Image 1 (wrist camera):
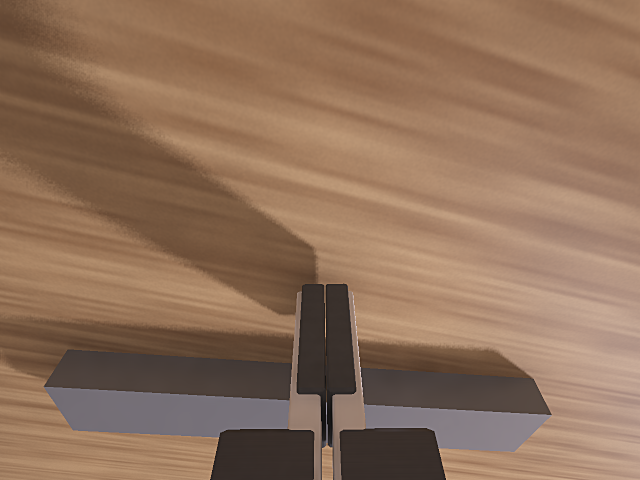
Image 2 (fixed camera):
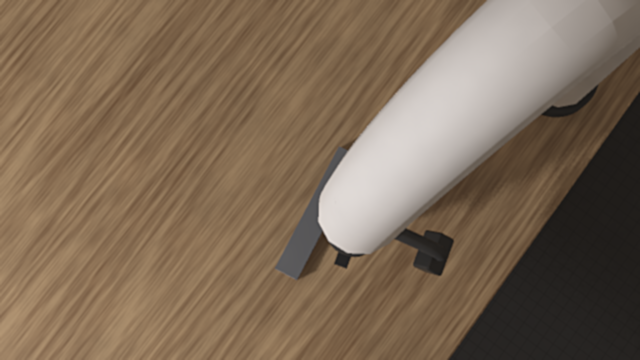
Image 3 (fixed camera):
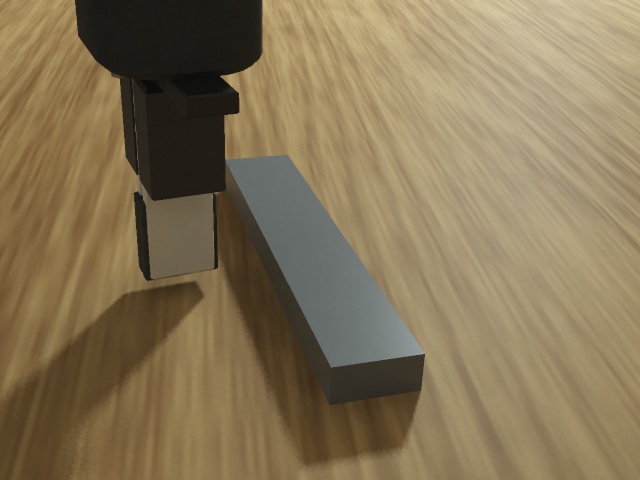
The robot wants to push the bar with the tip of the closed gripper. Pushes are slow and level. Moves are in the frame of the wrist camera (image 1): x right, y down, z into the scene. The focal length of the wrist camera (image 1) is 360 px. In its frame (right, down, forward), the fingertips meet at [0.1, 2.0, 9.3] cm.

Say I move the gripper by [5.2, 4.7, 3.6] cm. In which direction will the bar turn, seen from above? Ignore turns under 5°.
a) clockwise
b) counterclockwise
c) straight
a

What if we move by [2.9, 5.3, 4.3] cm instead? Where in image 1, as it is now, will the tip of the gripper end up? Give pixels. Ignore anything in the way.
[400, 431]

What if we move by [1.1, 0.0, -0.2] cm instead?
[367, 317]

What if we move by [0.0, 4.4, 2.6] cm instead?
[324, 431]
